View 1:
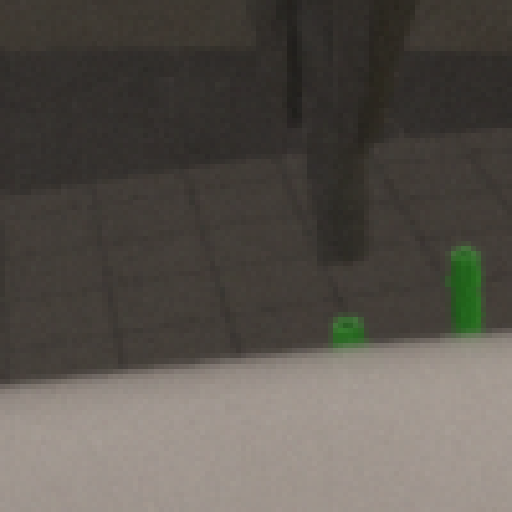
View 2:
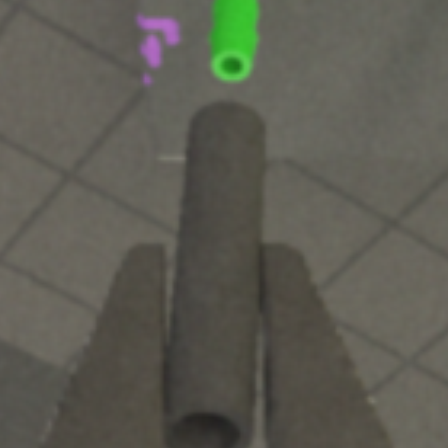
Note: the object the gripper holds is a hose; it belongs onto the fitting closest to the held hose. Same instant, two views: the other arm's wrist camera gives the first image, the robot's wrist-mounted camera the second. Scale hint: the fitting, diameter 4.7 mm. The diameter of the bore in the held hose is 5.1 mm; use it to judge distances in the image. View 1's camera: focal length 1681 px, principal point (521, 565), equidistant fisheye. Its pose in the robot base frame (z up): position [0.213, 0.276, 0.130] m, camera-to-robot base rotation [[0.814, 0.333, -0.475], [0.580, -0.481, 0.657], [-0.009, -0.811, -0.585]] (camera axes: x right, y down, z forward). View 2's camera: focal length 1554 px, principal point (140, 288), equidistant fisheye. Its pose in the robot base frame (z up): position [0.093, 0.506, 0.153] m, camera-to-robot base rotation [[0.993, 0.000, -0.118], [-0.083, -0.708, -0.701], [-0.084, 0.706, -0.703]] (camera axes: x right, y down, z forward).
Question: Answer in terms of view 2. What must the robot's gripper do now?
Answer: It's lined up and straight, so slide it straight on.
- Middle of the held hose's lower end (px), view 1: (342, 252)
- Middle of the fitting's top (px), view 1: (347, 323)
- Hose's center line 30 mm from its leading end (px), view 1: (328, 22)
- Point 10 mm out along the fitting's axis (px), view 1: (342, 252)
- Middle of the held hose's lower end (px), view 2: (227, 129)
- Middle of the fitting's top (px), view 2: (231, 65)
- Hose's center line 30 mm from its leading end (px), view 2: (210, 373)
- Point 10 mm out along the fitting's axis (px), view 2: (227, 130)
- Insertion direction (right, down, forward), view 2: [0.08, -0.71, 0.70]
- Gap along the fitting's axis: 9.9 mm
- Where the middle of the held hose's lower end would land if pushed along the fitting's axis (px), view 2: (231, 65)
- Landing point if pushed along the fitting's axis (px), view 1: (347, 323)
